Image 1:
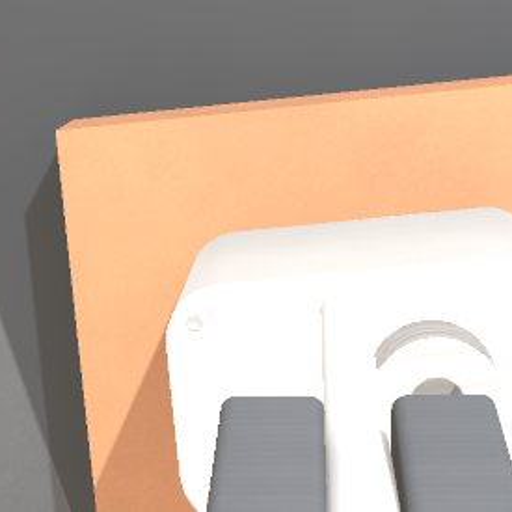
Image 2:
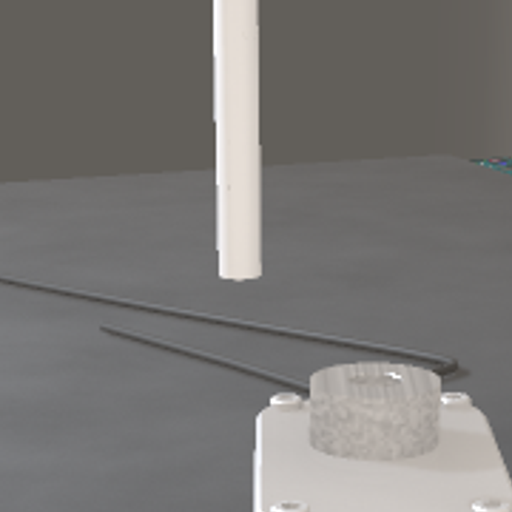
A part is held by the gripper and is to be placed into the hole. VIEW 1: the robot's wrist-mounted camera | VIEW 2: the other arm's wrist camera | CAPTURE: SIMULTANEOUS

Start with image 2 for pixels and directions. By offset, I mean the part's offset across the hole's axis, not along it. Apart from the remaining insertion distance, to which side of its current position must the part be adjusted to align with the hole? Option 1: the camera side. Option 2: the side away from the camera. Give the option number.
2
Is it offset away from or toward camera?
Toward
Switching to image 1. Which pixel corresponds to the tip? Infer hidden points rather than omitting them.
[343, 309]
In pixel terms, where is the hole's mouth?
[437, 406]
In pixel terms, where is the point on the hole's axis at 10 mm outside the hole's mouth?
[443, 428]
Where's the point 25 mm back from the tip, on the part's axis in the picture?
[348, 361]
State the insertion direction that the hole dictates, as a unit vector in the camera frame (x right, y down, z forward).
[0.01, -0.03, 1.00]
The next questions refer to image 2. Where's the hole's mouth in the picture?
[375, 379]
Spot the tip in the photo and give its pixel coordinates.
[239, 275]
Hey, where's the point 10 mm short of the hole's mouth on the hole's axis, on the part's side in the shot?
[376, 320]
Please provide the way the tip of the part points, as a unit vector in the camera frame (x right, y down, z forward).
[0.01, 0.91, 0.42]
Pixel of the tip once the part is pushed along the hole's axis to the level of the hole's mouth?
[241, 402]
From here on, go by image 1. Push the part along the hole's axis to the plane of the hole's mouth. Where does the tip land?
[340, 276]
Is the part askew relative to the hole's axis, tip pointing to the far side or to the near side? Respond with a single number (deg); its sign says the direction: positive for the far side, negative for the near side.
0
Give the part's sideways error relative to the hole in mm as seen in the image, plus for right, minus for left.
-11.2 mm
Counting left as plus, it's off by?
11.2 mm
